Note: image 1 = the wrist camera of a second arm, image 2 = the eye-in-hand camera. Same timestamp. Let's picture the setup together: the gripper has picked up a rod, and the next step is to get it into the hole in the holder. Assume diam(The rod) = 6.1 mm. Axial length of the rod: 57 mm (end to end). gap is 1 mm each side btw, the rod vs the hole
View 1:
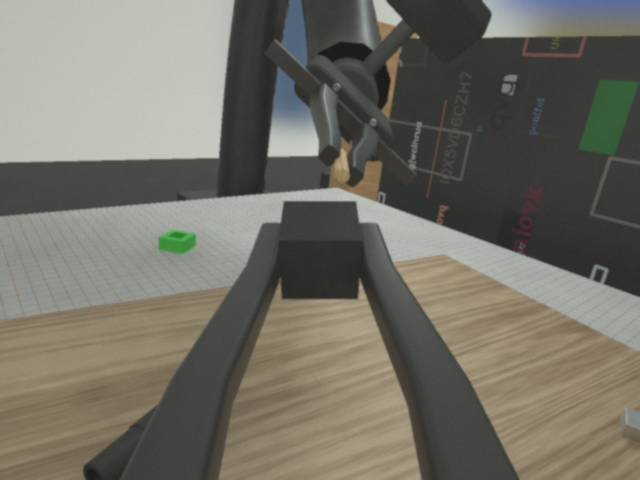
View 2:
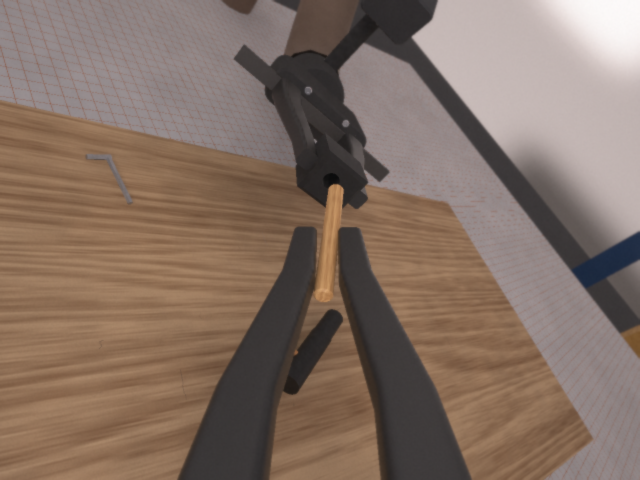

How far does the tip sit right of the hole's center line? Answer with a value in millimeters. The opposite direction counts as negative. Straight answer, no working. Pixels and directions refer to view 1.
6.9
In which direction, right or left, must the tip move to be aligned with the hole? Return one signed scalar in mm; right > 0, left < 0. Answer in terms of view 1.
-6.9
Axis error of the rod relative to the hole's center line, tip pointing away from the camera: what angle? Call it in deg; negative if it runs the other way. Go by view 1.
-13
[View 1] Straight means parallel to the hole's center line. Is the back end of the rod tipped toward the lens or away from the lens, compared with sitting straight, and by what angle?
Away from the lens, 13°
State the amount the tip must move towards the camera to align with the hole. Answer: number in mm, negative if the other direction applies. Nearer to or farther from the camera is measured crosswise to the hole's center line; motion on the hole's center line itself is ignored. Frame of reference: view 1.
-5.6
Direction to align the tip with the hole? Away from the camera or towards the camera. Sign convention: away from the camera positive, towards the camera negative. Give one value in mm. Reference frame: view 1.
5.6
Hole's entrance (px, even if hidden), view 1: [327, 223]
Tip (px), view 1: [342, 176]
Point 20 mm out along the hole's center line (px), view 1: [326, 198]
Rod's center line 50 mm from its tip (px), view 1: [340, 156]
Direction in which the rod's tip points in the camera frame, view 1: [-0.03, 0.35, -0.94]
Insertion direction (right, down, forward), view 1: [0.00, 0.55, -0.84]
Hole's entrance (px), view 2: [330, 181]
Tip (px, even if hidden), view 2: [336, 189]
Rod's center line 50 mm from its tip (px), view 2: [325, 279]
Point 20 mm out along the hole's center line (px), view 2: [335, 200]
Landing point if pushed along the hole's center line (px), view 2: [329, 163]
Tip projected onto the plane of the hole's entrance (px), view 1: [345, 208]
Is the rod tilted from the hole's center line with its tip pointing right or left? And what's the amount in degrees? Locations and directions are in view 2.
Right, 12°
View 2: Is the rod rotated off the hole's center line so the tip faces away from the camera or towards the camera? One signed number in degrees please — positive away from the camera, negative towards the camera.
-6
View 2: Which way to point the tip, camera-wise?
Away from the camera.
